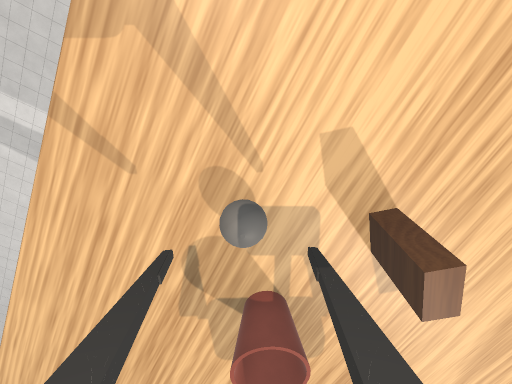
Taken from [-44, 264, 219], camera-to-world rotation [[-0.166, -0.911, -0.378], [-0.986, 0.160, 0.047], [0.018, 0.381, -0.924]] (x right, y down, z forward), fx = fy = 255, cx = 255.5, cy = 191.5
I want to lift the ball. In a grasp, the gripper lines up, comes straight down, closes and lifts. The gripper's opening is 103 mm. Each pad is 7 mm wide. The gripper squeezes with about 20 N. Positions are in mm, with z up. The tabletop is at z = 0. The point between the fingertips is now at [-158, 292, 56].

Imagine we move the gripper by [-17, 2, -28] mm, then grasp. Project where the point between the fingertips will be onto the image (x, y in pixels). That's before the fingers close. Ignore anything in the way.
[243, 249]

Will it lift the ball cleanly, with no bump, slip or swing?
No.

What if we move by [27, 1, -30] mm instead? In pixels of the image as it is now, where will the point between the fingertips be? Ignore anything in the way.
[234, 203]

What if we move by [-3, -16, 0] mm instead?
[262, 252]
